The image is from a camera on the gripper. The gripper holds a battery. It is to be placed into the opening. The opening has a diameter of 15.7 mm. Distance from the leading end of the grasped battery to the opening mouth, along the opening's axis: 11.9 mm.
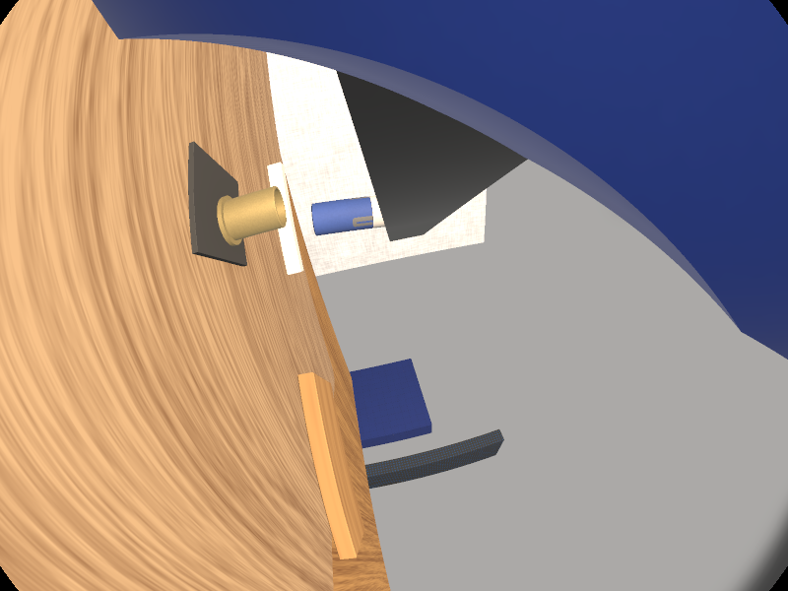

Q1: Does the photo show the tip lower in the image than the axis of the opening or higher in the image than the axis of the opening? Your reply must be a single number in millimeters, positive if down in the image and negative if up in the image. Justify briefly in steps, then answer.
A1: Tip at [313, 219], opening at [280, 206]
Gap along the axis ≈ 11.9 mm
Pushed straight in, it lands at [287, 226]
Its miss has a component of 21.0 px down in the image
Scale that way ≈ 2.31 px/mm
Offset = 21.0 / 2.31 = 9.1 mm
=> 9.1
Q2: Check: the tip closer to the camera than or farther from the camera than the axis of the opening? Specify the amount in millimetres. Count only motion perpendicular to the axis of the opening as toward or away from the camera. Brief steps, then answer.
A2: Tip at [313, 219], opening at [280, 206]
Gap along the axis ≈ 11.9 mm
Pushed straight in, it lands at [287, 226]
Its miss has a component of 2.8 px farther from the camera
Scale that way ≈ 0.5 px/mm
Offset = 2.8 / 0.5 = 5.6 mm
=> 5.6 mm farther
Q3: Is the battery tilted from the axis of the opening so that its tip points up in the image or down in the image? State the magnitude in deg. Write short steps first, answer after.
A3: Tip at [313, 219]
20 mm back along its center line: [359, 213]
If it were straight, that would be at [358, 210]
The difference has a component of 3.6 px down in the image
At about 2.27 px/mm, that's 3.6 / 2.27 = 1.6 mm
Its tail end leans asin(1.6 / 20) = 5° that way, so its tip points up in the image
=> 5 degrees up
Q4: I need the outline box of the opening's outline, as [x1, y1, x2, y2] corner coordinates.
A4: [274, 188, 285, 224]
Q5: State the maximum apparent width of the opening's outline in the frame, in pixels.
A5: 37
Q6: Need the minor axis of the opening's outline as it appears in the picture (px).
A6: 8
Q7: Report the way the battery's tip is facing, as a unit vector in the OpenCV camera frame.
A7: [-0.98, 0.15, -0.15]
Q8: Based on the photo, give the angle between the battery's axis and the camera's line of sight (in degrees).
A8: 85
